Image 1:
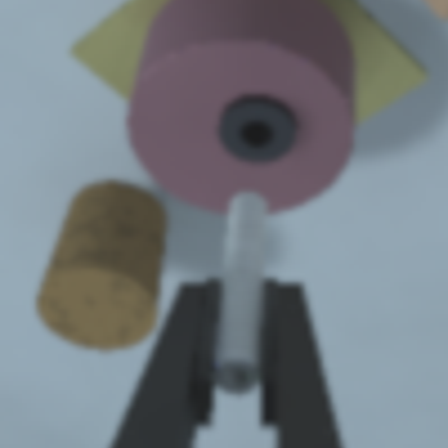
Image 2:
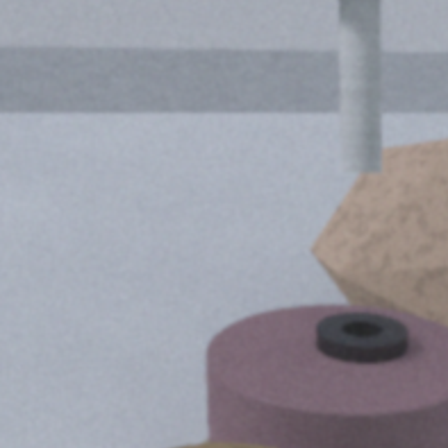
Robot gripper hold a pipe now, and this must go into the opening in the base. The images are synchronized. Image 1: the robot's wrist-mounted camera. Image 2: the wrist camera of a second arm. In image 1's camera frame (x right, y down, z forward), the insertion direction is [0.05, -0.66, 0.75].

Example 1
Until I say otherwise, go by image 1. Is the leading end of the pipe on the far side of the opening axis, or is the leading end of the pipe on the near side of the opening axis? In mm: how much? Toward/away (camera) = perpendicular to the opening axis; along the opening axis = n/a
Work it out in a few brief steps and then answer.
Image 1: tip at [248, 208], opening at [257, 134]
Image 2: tip at [361, 172], opening at [362, 329]
Let g be the gap along the axis, d the offset away from image 1's camera, and s the offset to the right in image 1
s ≈ -0.1 mm
In image 1 it looks 13.0 mm out along the axis: 0.64 g + 0.77 d = 13.0
In image 2 it looks 24.4 mm out along the axis: 0.93 g - 0.36 d + 0.09 s = 24.4
Solving: g = 24.8 mm, d = -3.7 mm
=> Near side, 3.7 mm

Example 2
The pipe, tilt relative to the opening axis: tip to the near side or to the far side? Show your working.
Tip at [248, 208]
30 mm back along its center line: [241, 302]
If it were straight, that would be at [234, 341]
The difference has a component of 33.7 px to the near side
At about 4.31 px/mm, that's 33.7 / 4.31 = 7.8 mm
Its tail end leans asin(7.8 / 30) = 15° that way, so its tip points to the far side
=> Far side

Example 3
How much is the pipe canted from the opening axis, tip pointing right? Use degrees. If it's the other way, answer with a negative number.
-1
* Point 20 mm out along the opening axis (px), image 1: [249, 205]
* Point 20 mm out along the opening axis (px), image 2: [366, 209]
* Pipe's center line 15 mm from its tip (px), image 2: [360, 71]
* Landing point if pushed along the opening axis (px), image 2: [356, 320]
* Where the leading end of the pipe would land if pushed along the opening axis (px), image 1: [258, 119]
